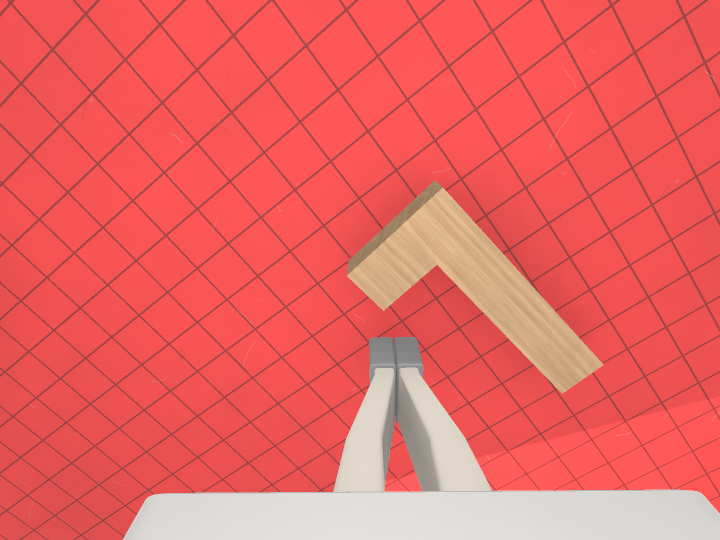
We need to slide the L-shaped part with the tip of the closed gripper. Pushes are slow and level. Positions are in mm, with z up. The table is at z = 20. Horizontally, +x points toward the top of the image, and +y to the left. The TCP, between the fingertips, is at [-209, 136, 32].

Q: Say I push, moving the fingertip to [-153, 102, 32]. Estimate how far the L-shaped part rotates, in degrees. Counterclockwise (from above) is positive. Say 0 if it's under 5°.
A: -32

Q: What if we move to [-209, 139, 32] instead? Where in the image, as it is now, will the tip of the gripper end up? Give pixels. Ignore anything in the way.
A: [385, 364]

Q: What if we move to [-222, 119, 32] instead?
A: [431, 391]
